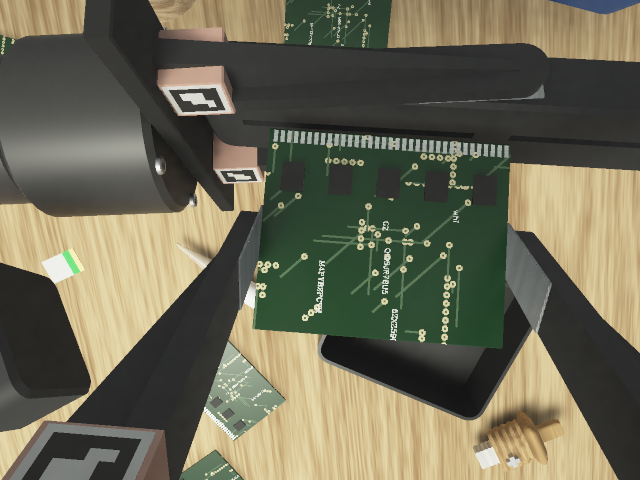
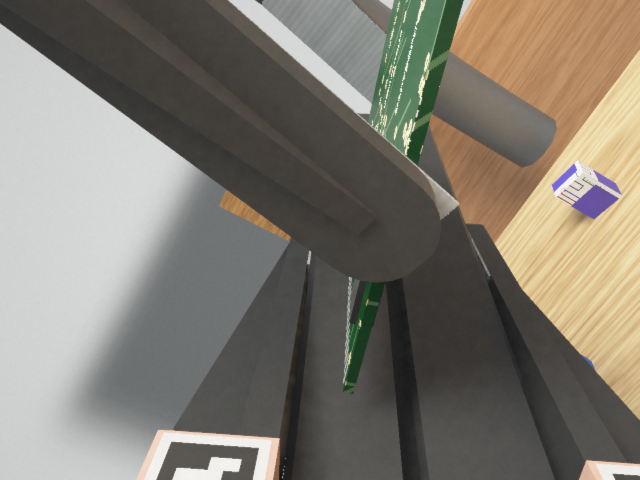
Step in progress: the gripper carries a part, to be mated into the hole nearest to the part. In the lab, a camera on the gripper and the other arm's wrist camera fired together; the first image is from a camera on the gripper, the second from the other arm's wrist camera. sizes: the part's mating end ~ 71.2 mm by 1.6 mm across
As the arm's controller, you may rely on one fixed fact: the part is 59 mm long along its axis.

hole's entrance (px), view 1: (357, 129)
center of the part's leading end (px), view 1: (389, 137)
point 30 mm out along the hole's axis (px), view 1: (351, 219)
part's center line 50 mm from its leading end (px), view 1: (378, 306)
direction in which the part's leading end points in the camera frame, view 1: [0.08, -0.99, 0.10]
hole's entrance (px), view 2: (398, 318)
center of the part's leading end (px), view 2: (353, 262)
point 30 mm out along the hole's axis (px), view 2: (418, 184)
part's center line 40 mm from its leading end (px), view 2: (397, 72)
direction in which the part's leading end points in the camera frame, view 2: [-0.15, 0.83, 0.54]
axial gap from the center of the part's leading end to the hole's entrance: 6.4 mm
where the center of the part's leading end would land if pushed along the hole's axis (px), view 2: (351, 286)
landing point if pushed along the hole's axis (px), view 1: (390, 117)
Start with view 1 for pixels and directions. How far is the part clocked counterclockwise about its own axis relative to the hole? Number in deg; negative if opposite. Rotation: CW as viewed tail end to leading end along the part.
-1
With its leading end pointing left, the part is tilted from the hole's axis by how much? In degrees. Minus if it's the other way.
0
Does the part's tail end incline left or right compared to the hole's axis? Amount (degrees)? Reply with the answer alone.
0°
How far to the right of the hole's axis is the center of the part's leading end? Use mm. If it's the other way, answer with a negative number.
10.0
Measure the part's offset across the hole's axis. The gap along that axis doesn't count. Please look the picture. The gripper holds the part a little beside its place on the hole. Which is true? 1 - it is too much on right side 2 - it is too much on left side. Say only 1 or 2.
1
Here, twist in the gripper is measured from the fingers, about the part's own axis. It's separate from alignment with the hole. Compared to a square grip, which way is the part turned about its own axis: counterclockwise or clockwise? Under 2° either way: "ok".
ok
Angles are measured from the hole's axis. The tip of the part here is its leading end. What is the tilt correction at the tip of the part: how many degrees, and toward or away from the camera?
7° away from the camera
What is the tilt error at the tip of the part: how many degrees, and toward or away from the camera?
7° toward the camera
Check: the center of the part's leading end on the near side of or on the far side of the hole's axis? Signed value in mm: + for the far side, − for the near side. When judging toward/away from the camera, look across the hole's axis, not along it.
-9.1
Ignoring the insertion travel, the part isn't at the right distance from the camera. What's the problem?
It's too close to the camera.
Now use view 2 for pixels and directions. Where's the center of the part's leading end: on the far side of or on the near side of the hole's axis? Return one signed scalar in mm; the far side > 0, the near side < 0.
8.6
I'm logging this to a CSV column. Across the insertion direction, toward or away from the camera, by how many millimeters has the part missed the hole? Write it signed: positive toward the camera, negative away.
-8.6
